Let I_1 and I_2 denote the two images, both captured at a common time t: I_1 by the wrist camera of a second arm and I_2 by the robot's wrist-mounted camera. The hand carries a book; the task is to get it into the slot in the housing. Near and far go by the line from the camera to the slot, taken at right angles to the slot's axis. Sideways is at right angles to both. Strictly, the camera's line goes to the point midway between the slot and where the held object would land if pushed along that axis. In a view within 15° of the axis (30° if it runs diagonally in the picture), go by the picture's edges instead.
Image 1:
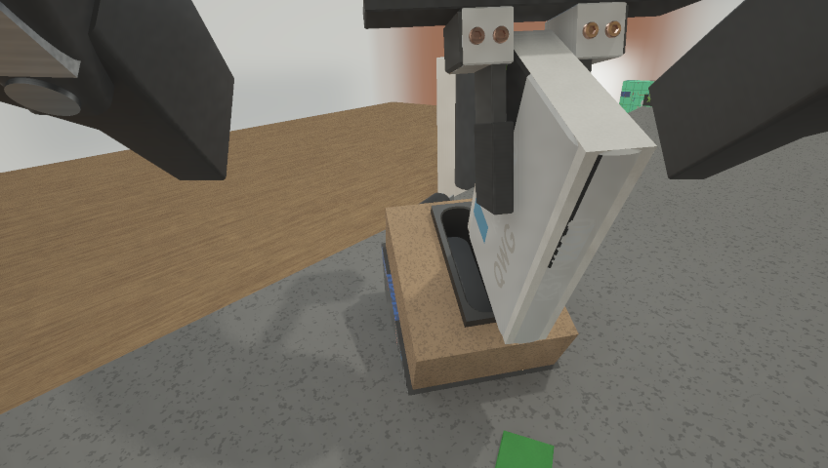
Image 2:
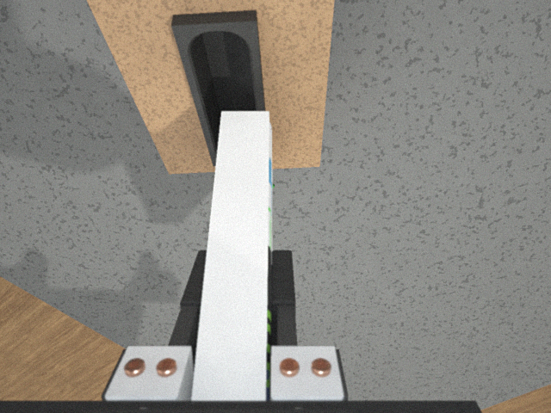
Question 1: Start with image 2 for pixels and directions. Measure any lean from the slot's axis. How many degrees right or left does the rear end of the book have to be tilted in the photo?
2° right.

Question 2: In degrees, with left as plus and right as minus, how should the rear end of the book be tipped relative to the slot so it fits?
-2°

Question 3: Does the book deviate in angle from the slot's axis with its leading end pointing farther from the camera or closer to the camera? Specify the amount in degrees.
Farther, 1 degree

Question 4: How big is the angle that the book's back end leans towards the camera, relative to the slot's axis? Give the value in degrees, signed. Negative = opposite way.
1

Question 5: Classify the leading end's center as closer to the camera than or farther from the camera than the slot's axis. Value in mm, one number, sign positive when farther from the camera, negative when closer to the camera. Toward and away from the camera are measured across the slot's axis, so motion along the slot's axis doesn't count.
25.1

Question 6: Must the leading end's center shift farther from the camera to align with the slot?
No

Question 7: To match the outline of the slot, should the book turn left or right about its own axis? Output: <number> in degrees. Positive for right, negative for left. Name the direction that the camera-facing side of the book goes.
-3

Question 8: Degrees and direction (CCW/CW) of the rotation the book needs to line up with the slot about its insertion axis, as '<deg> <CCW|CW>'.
3 CCW

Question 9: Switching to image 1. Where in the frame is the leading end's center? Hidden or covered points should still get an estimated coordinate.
(502, 277)

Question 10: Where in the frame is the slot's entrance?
(472, 253)

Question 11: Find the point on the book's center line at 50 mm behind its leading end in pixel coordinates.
(525, 207)

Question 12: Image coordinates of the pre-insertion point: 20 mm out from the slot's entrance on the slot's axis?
(478, 230)

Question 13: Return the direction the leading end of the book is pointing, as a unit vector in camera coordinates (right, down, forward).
[-0.02, 0.66, 0.75]

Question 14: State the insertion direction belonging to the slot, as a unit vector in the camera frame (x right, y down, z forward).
[-0.05, 0.64, 0.77]

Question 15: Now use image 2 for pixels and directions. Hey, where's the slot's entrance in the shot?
(230, 108)

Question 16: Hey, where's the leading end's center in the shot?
(250, 168)

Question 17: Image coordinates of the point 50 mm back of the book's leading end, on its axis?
(246, 265)

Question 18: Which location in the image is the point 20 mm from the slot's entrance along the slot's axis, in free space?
(228, 144)

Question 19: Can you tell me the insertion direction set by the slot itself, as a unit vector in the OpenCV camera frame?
[-0.03, -0.86, 0.52]

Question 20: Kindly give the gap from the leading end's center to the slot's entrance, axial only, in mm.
13.0 mm

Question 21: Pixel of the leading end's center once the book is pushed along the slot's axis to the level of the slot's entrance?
(250, 146)

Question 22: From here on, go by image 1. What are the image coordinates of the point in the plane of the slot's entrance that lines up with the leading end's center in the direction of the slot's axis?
(497, 291)
